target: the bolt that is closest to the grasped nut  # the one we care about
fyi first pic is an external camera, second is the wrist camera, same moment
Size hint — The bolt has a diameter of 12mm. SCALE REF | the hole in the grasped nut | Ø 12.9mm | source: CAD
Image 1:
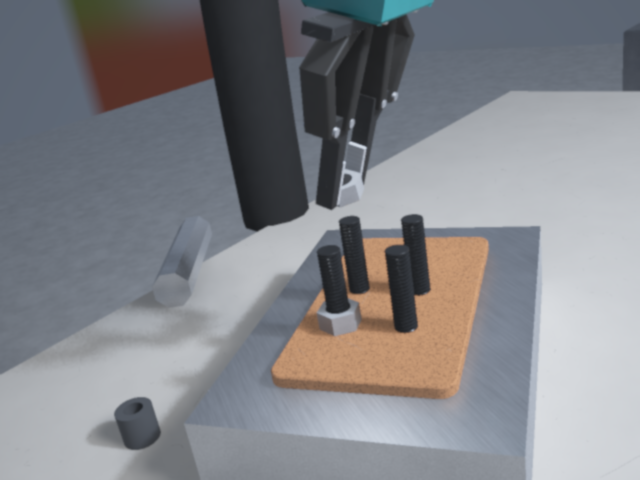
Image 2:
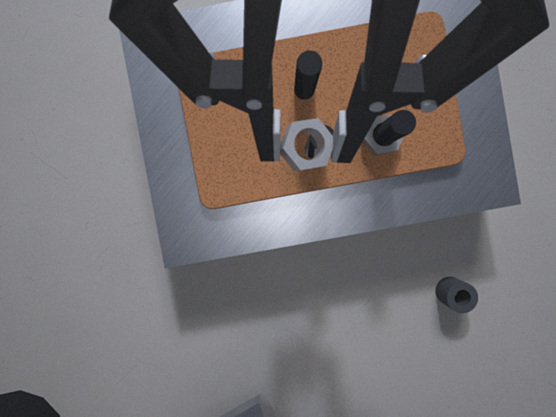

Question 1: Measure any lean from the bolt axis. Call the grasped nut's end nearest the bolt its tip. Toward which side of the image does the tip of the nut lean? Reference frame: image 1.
Right
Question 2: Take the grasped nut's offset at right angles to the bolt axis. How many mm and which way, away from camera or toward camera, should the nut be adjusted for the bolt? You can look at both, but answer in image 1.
11 mm toward the camera.
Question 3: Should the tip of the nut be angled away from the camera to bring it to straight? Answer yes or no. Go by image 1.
no
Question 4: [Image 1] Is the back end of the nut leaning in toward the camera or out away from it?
toward
